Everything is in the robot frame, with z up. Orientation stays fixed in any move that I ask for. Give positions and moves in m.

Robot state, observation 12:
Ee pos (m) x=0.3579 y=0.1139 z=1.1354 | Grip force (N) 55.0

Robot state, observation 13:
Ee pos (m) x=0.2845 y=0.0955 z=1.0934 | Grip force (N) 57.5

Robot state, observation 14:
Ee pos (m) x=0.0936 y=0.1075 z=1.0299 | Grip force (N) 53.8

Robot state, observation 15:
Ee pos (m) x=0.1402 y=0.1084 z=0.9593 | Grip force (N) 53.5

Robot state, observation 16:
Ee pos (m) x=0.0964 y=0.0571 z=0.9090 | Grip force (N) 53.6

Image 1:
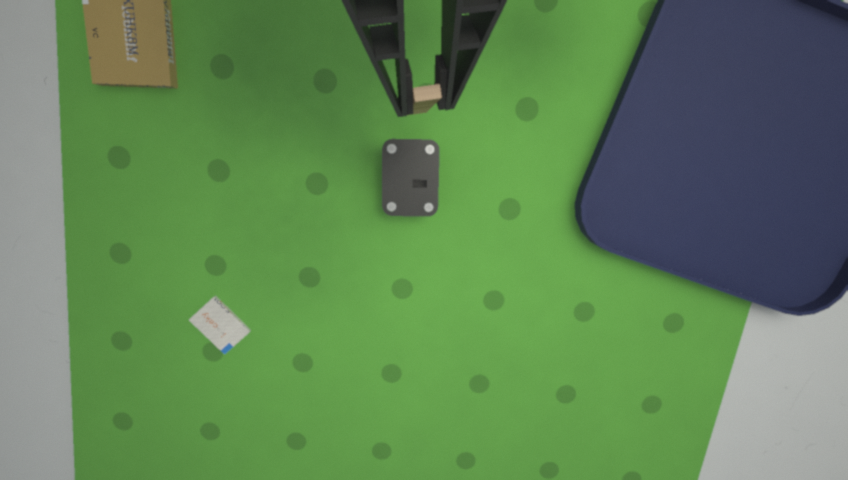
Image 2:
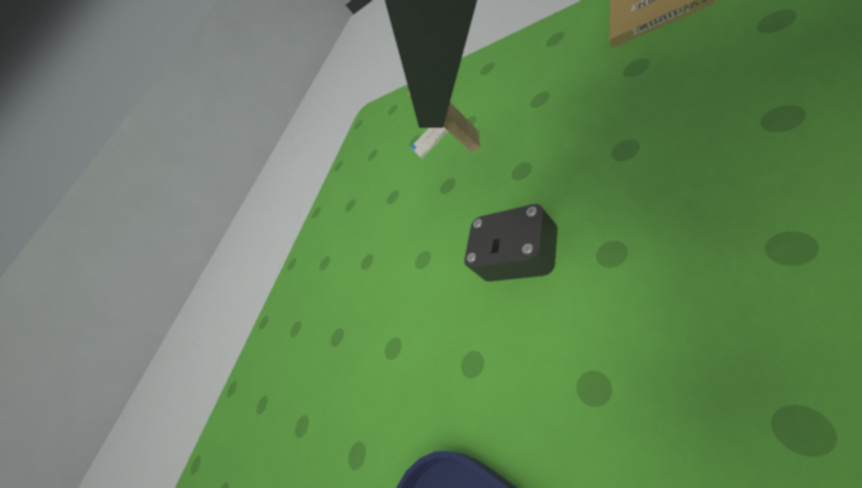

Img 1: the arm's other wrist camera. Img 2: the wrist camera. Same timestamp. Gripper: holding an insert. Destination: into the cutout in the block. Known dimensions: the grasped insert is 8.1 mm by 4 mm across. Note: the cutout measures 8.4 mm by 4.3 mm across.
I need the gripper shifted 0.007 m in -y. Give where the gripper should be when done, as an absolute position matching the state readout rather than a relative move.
x=0.0964 y=0.0501 z=0.9090
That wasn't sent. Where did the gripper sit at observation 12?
x=0.3579 y=0.1139 z=1.1354
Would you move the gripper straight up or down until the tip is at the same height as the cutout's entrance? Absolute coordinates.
x=0.0964 y=0.0571 z=0.8427
